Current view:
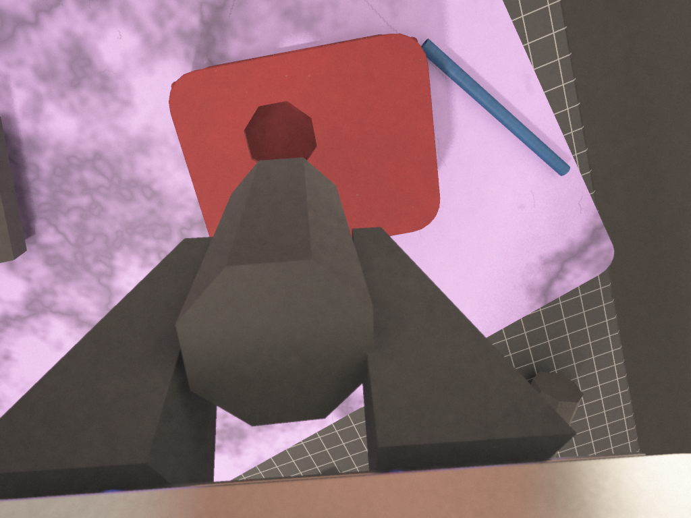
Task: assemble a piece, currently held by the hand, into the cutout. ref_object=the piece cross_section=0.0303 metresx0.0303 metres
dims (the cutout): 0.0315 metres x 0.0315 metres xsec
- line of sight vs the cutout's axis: 11°
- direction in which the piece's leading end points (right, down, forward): [-0.10, -0.40, 0.91]
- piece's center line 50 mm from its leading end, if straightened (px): (274, 290)
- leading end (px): (286, 209)
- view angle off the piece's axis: 18°
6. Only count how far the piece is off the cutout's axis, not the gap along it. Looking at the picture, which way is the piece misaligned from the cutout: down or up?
Down
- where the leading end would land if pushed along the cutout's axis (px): (295, 147)
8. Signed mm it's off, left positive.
-6.7 mm
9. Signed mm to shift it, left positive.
6.7 mm
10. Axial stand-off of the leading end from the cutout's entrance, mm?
Can't tell exactly when looking along the axis: about 79 to 103 mm. A side view would help.
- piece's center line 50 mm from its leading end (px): (282, 286)
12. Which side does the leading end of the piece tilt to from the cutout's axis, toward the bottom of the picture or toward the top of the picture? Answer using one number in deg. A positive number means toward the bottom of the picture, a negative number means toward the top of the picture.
1
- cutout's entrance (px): (280, 138)
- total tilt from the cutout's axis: 2°
